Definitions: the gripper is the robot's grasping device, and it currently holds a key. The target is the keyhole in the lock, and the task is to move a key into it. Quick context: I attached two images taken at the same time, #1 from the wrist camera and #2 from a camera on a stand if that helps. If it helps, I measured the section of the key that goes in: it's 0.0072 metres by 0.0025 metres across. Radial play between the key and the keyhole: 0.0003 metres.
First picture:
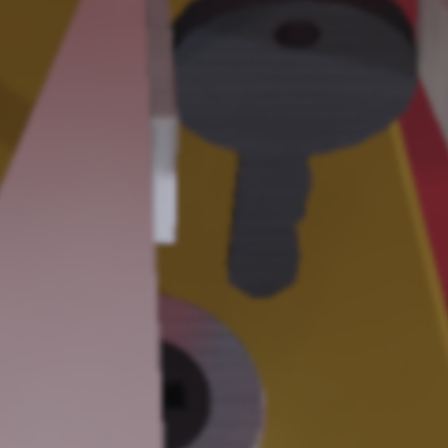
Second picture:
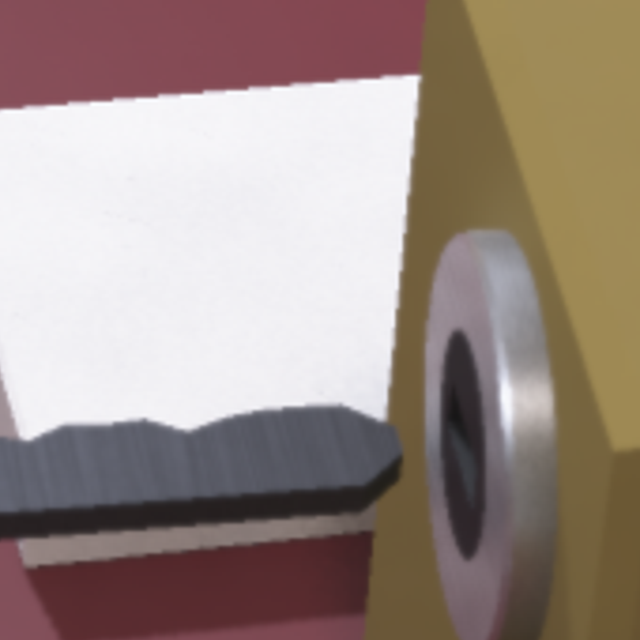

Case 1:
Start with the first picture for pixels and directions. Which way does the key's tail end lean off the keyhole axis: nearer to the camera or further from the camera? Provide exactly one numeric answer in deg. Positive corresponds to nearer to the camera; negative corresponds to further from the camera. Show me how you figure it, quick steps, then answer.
If it were straight, the key would be seen about 33° from end-on
It's seen about 31° from end-on
Its tail end leans 33 - 31 = 2° nearer to the camera, so its leading end points further from the camera
Final answer: 2
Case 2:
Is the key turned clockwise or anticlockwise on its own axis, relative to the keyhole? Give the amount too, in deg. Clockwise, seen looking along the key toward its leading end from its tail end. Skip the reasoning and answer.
Clockwise, 5°
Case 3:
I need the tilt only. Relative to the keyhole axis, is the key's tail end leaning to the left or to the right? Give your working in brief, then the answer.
Leading end at (259, 287)
30 mm back along its center line: (282, 116)
If it were straight, that would be at (307, 115)
The difference has a component of 23.5 px to the left
At about 10.93 px/mm, that's 23.5 / 10.93 = 2.2 mm
Its tail end leans asin(2.2 / 30) = 4° that way, so its leading end points to the right
Final answer: Left
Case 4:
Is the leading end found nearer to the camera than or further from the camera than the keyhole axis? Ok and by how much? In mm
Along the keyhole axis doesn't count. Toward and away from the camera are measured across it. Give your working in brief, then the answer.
The first picture: leading end at (259, 287), keyhole at (146, 395)
The second picture: leading end at (397, 453), keyhole at (462, 444)
Let g be the gap along the axis, d the offset away from the first picture's camera, and s the offset to the right in the first picture
s ≈ 8.7 mm
In the first picture it looks 13.4 mm out along the axis: 0.47 g + 0.88 d - 0.05 s = 13.4
In the second picture it looks 4.0 mm out along the axis: 0.98 g + 0.16 d + 0.1 s = 4.0
Solving: g = 0.7 mm, d = 15.4 mm
Final answer: Further, 15.4 mm
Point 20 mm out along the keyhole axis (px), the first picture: (167, 290)
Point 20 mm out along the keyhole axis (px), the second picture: (117, 452)
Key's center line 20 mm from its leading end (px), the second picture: (81, 477)
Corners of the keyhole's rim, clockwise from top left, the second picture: (453, 380), (477, 467), (472, 508), (448, 421)
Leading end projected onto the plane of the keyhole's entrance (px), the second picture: (408, 453)
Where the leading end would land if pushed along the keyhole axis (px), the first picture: (258, 291)
